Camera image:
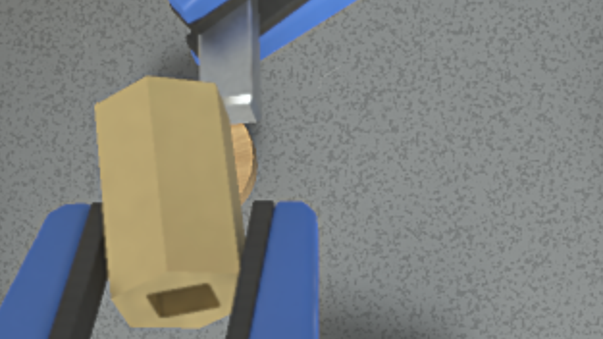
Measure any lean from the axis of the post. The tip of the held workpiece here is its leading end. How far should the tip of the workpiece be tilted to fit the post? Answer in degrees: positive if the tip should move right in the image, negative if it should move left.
+5°
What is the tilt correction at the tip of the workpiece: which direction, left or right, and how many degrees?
Right, 5°
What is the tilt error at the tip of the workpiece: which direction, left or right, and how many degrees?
Left, 5°
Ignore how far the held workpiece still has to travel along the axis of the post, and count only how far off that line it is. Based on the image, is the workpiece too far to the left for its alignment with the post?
Yes
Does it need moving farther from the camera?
Yes.
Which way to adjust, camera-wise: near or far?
Far.
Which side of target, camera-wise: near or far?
Near.
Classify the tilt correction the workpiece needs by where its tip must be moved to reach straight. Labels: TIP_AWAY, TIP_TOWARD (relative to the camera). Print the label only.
TIP_TOWARD
